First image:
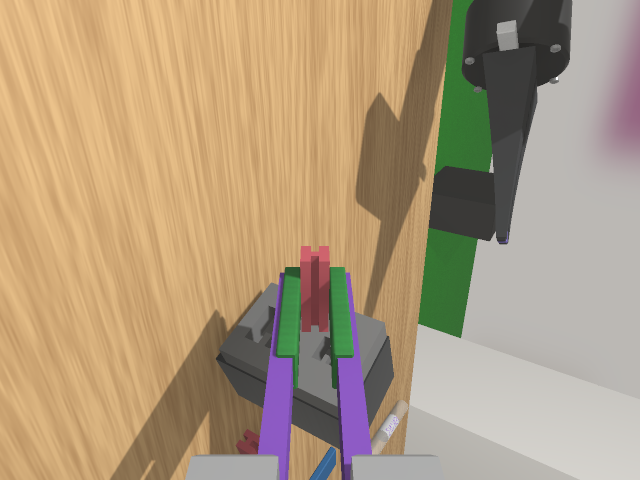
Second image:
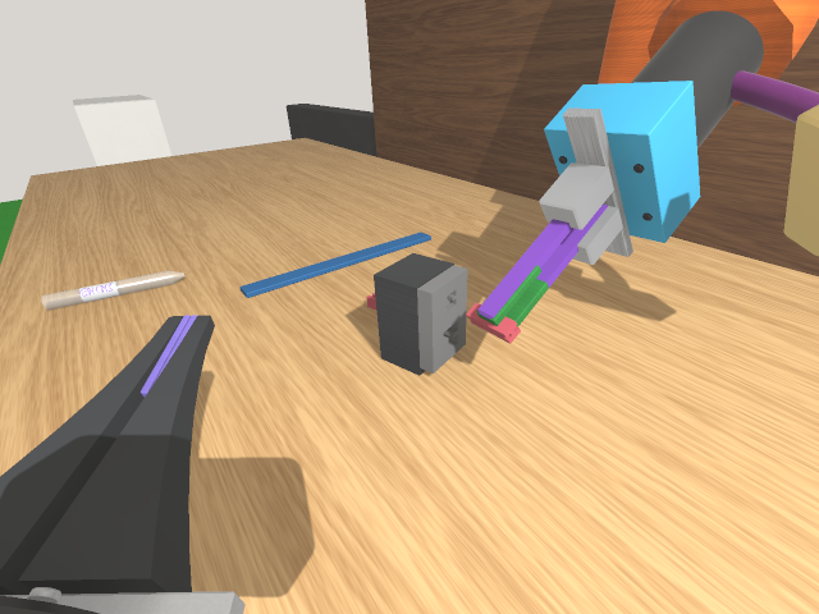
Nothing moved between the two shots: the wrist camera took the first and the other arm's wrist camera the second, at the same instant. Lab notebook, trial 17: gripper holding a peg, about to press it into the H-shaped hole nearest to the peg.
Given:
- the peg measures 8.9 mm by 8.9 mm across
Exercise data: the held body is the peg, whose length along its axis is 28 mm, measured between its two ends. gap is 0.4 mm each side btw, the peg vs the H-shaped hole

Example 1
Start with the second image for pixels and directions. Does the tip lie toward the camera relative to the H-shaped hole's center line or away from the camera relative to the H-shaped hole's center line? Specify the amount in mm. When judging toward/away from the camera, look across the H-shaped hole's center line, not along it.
1 mm away
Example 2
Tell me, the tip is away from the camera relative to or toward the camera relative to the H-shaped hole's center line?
Away
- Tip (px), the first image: [314, 322]
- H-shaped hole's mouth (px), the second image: [451, 300]
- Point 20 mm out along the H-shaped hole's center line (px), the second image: [483, 310]
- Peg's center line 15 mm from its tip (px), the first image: [314, 287]
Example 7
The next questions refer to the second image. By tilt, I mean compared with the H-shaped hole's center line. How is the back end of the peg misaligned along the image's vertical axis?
Tilted down
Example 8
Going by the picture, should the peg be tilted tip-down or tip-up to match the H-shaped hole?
tip-down
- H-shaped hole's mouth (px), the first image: [329, 351]
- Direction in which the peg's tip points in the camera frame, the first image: [0.00, 0.87, 0.50]
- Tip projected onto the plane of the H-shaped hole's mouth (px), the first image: [322, 347]
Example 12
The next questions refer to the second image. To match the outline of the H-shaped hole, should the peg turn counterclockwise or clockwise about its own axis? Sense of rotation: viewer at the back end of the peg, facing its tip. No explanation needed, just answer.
Clockwise
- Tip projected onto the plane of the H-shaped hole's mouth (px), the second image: [451, 305]
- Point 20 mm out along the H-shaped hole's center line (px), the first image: [319, 317]
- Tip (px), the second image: [474, 313]
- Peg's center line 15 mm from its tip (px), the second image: [494, 323]
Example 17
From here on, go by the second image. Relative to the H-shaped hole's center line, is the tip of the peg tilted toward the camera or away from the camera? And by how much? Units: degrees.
15.0 degrees away
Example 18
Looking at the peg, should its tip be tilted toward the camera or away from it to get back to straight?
toward
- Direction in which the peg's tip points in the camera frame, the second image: [-0.59, -0.34, 0.73]
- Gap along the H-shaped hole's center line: 15 mm
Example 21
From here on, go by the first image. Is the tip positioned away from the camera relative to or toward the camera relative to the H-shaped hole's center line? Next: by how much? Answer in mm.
3 mm away
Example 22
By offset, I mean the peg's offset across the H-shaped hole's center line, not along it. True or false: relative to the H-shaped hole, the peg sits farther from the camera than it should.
True
